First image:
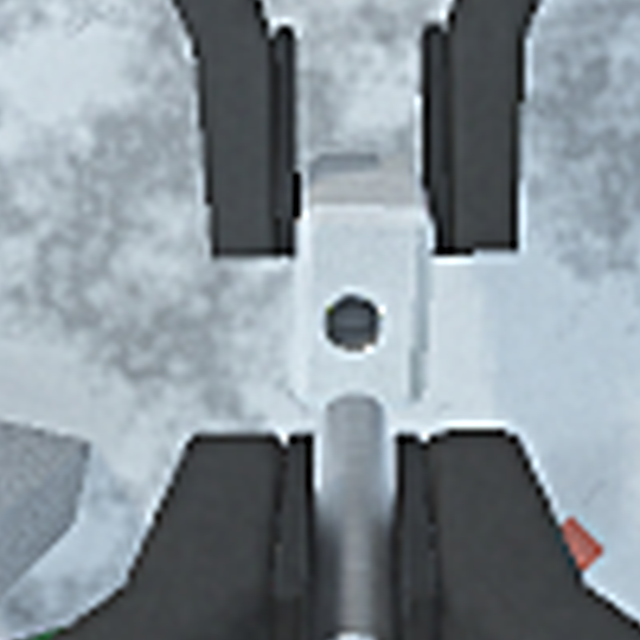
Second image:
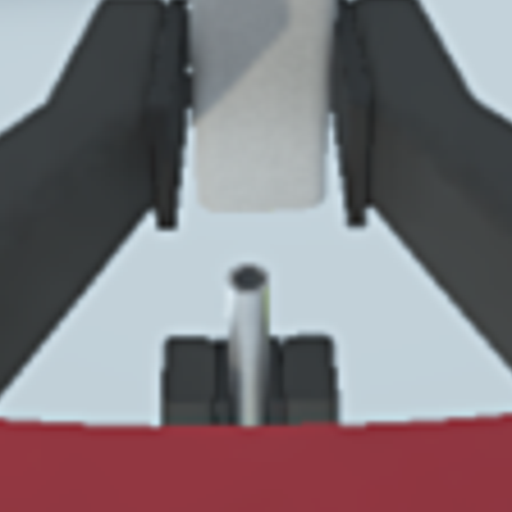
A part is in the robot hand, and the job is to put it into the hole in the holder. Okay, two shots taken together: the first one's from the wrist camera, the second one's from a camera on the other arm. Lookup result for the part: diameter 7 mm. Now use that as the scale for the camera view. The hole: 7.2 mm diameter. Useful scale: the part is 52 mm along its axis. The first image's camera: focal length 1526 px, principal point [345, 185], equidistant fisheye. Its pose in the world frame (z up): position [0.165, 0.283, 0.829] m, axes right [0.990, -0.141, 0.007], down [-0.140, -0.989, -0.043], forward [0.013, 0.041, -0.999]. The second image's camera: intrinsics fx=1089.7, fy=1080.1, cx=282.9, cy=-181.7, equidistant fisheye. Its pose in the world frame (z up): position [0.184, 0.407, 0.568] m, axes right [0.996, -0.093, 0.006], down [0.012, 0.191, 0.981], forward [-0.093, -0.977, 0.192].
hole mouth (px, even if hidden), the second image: [247, 151]
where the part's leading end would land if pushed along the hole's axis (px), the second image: [247, 139]
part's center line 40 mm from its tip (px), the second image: [249, 412]
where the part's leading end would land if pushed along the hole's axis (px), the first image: [354, 345]
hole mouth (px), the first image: [353, 324]
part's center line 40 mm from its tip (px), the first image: [354, 602]
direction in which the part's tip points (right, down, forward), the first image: [0.00, -0.21, 0.98]
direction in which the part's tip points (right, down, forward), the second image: [0.02, -0.90, -0.43]
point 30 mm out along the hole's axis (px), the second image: [248, 291]
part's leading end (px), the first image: [354, 423]
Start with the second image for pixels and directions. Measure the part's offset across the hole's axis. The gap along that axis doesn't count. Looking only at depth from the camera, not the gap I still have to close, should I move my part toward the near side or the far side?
Toward the near side.
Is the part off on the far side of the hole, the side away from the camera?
Yes
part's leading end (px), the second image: [248, 278]
